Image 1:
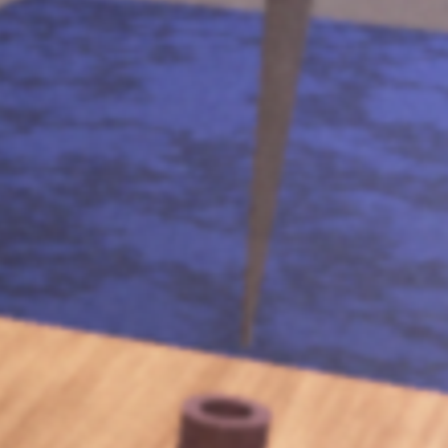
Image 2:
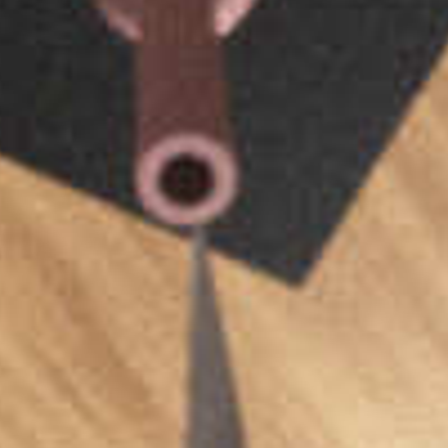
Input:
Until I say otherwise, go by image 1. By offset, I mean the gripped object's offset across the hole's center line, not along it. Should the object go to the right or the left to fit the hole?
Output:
It should go to the left.

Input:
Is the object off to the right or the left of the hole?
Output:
It's off to the right.

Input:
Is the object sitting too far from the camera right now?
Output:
Yes

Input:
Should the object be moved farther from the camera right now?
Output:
No

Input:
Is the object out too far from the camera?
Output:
Yes
